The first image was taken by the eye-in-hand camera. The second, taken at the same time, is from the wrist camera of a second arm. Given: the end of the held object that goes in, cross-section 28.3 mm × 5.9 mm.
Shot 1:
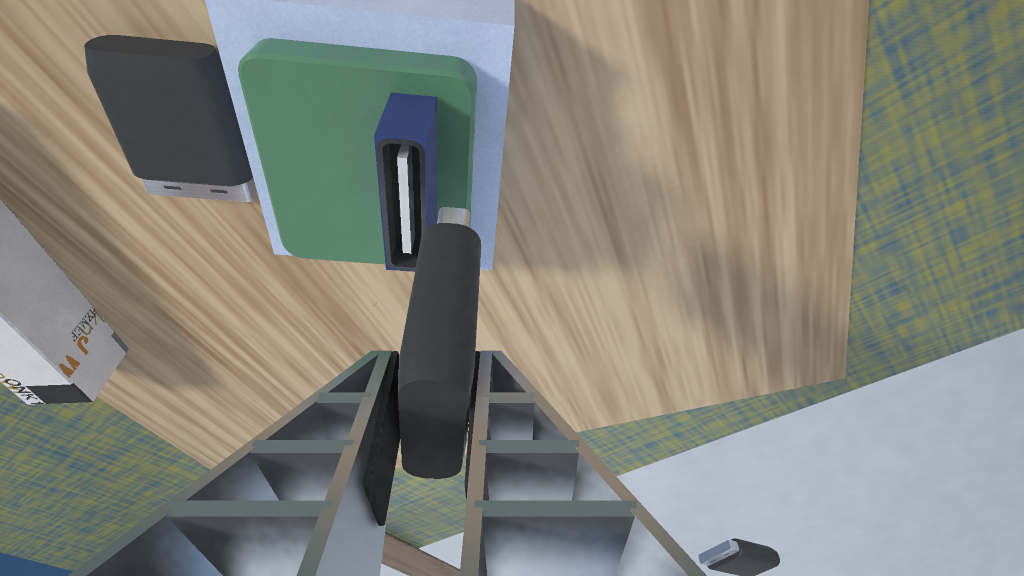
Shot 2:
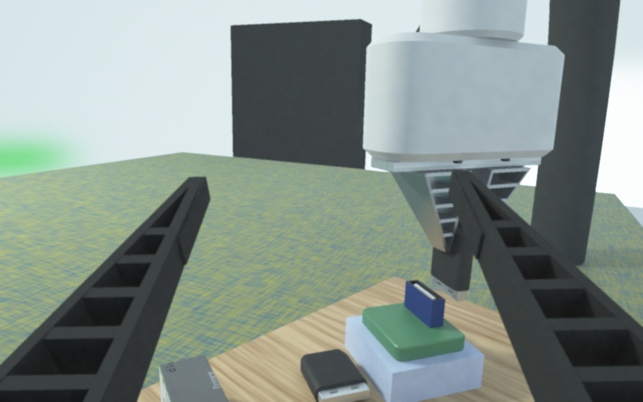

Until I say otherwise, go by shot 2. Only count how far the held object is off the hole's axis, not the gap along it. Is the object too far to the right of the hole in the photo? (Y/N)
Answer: Y
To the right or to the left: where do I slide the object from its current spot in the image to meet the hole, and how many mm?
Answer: To the left, 14.1 mm
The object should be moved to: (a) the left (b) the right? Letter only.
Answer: a
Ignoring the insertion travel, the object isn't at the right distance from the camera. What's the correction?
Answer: Move it farther from the camera.
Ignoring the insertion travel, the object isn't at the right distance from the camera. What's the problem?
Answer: It's too close to the camera.
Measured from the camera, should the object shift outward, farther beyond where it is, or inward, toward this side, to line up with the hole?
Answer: Outward
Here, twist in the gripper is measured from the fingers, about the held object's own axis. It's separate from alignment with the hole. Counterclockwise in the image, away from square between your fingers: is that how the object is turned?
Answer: No
